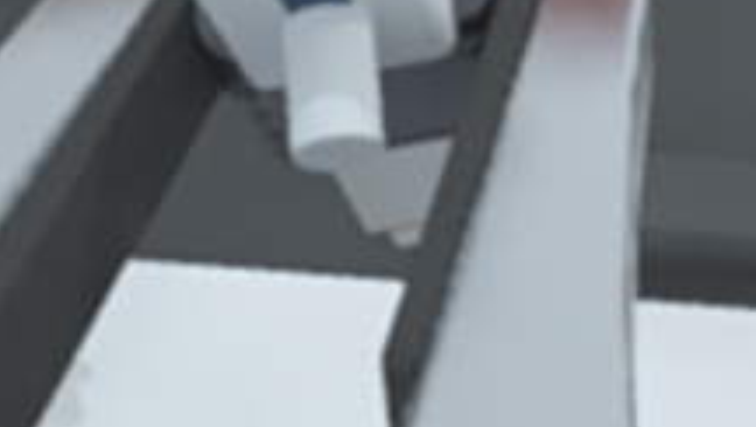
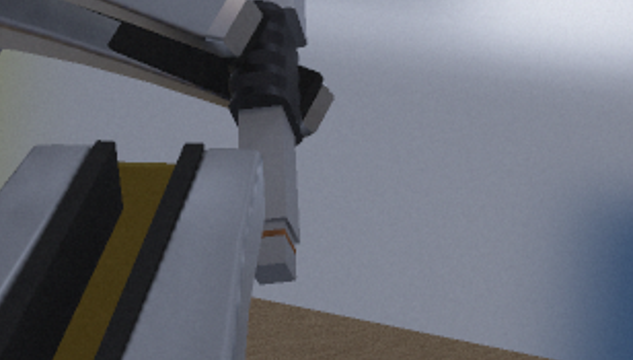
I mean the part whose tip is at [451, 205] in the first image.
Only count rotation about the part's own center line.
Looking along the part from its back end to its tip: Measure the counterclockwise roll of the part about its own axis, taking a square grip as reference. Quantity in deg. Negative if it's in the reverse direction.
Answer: 13.0
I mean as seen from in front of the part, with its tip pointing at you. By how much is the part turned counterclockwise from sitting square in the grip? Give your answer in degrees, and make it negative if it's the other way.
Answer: -13.0
